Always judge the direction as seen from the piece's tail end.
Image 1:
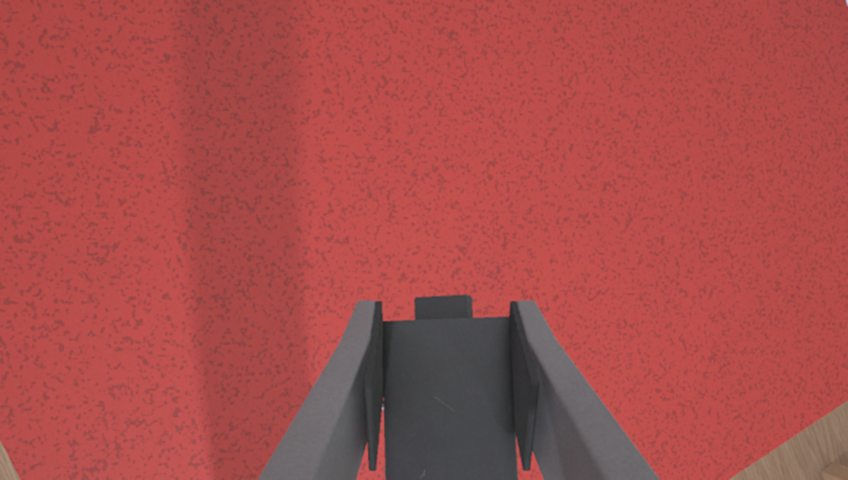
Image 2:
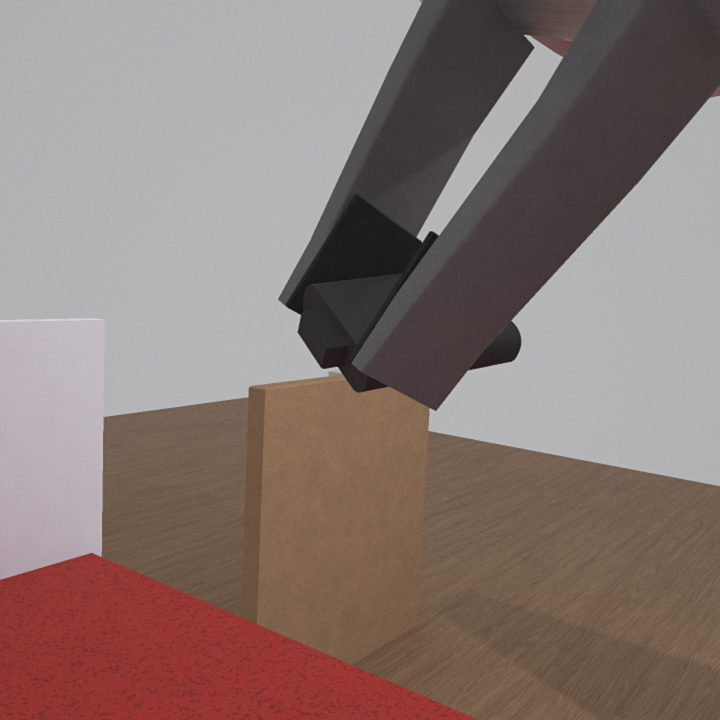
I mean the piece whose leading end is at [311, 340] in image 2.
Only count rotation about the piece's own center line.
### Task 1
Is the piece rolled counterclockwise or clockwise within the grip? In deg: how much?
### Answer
counterclockwise, 17 degrees

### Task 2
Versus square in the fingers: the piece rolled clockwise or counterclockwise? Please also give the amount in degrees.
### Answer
counterclockwise, 17 degrees
